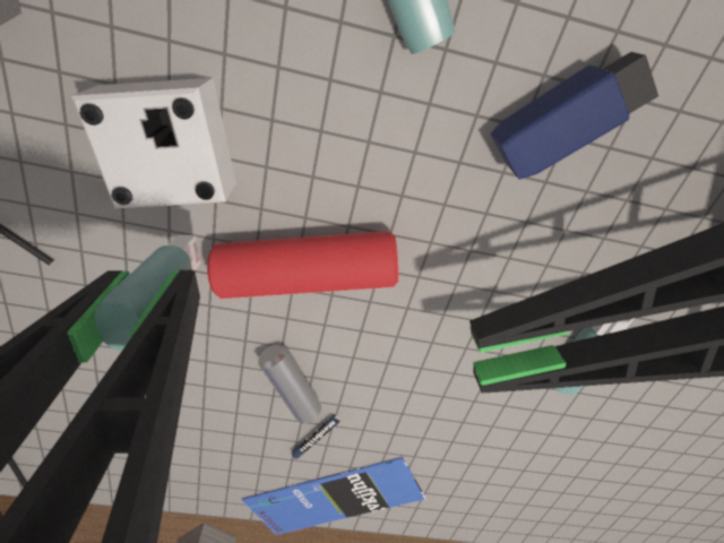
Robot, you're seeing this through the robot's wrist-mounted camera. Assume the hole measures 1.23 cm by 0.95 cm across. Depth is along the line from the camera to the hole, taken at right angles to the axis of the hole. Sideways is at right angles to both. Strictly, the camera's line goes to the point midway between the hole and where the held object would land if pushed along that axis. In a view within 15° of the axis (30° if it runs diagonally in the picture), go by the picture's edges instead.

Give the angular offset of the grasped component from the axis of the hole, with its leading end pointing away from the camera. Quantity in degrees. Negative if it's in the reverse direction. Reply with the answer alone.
4
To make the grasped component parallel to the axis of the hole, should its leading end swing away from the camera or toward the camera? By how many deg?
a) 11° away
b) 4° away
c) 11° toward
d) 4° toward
d
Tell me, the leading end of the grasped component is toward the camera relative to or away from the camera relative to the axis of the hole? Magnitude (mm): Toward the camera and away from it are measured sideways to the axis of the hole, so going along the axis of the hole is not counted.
Away, 30.3 mm
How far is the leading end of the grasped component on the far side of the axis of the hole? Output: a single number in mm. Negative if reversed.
30.3
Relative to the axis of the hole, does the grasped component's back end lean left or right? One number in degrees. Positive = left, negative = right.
6
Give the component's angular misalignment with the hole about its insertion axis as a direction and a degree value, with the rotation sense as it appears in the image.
clockwise 3 deg
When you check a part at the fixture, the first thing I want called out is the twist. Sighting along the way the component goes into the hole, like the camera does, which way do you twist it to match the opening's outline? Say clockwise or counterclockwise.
counterclockwise
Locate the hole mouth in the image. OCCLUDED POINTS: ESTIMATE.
(161,128)
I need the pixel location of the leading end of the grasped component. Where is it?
(189,249)
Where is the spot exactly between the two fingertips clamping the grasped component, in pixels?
(154,283)
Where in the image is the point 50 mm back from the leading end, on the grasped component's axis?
(124,321)
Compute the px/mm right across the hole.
3.5
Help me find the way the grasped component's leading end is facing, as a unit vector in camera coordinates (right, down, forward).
[0.01, -0.44, 0.90]
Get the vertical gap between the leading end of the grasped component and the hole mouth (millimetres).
2.9 mm
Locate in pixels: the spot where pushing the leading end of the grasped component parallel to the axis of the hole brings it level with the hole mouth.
(191,245)
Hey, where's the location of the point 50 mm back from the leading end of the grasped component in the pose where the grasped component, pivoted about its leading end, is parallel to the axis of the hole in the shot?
(134,339)
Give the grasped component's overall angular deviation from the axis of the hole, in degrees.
7°
